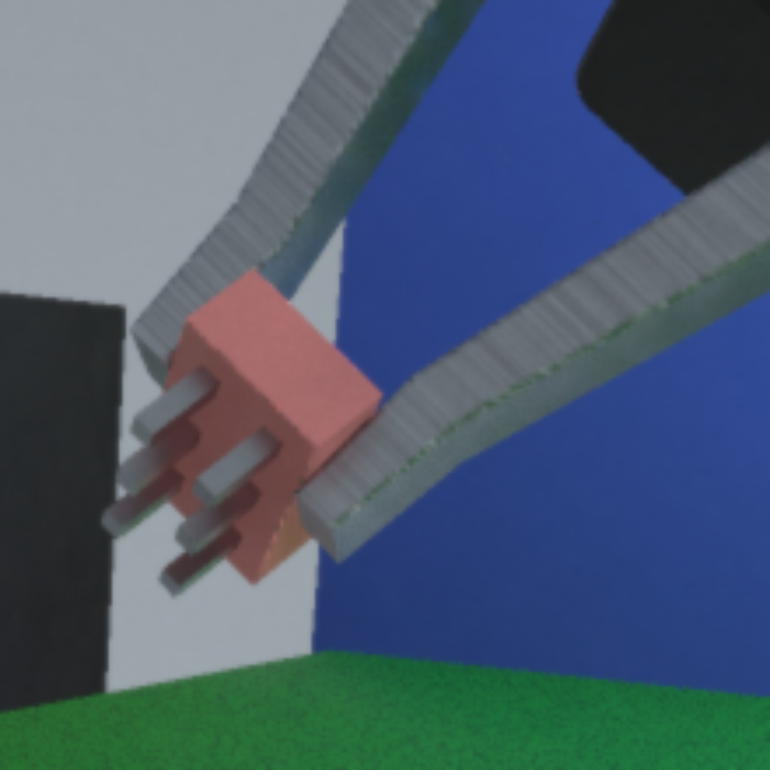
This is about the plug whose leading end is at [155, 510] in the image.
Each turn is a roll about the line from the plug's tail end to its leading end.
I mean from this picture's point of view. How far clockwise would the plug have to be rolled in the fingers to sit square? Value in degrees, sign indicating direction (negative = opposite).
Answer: 0

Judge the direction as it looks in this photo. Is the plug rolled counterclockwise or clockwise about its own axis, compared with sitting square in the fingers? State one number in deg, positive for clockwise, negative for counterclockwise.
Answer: 0
